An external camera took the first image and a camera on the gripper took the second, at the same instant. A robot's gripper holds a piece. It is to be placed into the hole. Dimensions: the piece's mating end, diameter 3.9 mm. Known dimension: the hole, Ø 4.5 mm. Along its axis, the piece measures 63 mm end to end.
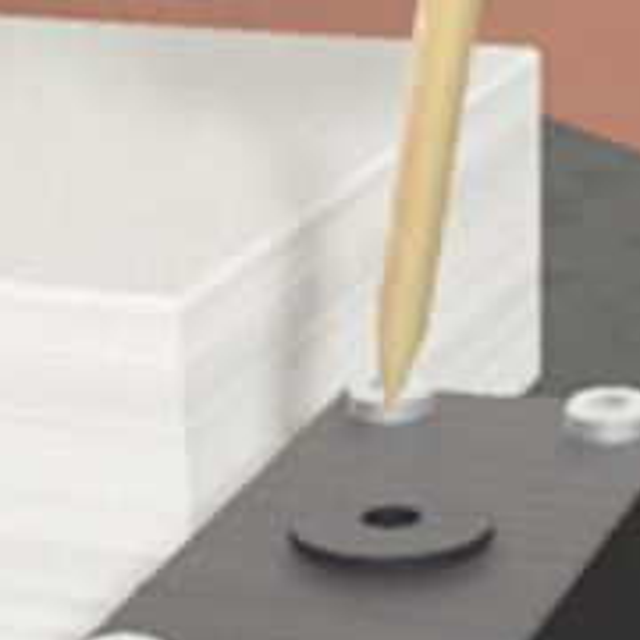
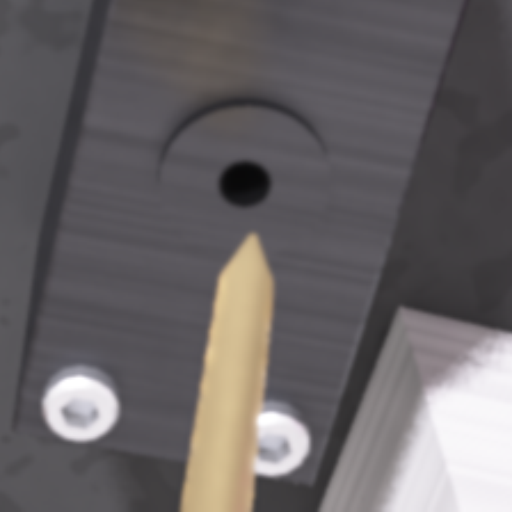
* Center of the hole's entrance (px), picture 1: (391, 517)
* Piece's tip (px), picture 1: (387, 408)
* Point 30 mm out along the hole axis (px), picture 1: (381, 96)
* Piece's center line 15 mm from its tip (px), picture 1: (419, 199)
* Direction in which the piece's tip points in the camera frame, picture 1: [-0.12, 0.87, 0.47]
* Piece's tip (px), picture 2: (253, 237)
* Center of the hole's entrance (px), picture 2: (244, 184)
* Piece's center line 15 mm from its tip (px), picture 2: (234, 372)
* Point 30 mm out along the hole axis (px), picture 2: (282, 458)
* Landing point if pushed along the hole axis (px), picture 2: (244, 178)
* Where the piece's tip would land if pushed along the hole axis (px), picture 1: (390, 520)
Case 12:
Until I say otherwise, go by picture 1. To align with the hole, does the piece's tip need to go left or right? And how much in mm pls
0.1 mm right
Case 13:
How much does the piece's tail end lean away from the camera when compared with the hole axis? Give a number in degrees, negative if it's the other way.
-0.7
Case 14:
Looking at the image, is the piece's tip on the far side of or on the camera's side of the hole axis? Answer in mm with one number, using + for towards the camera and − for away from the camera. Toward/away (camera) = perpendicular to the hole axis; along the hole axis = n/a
+0.6
